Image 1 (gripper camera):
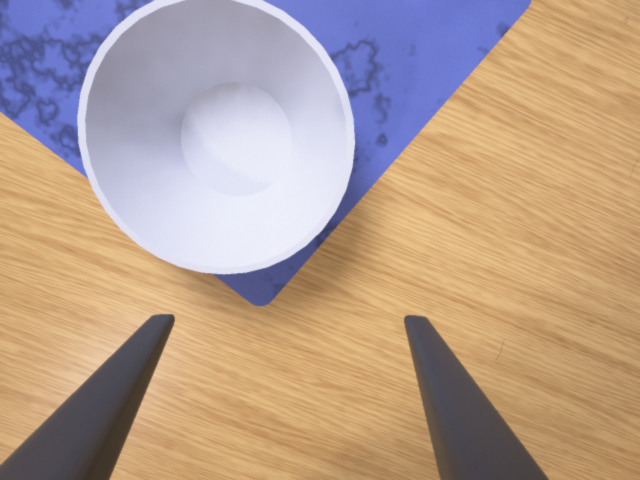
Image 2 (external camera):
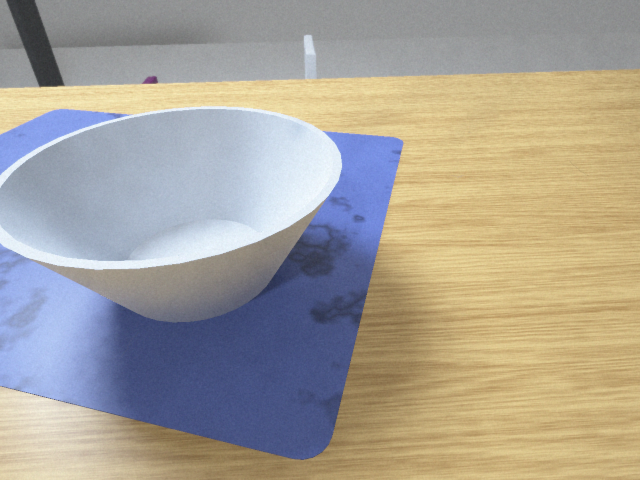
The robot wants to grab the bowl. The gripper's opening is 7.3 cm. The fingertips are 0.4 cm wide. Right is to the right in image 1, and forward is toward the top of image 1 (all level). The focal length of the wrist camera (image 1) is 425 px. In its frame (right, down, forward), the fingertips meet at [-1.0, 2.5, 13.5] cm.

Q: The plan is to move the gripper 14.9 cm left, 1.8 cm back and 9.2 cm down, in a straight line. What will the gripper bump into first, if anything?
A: Nothing
